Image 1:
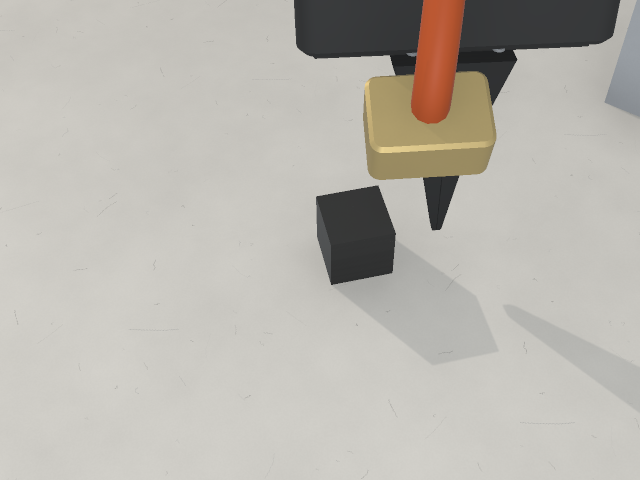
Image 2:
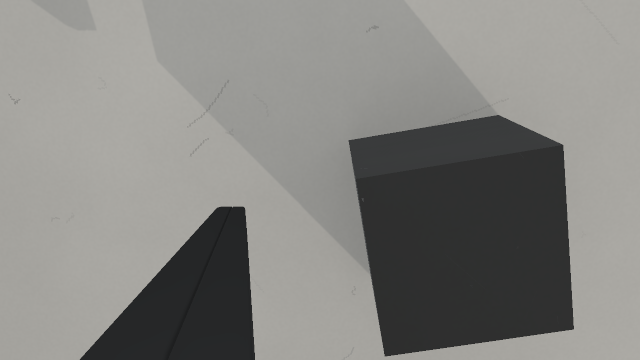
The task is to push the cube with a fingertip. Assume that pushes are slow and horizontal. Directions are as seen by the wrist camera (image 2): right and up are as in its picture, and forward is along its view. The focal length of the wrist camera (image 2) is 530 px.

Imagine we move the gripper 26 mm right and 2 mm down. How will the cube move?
It slides along with almost no turn.
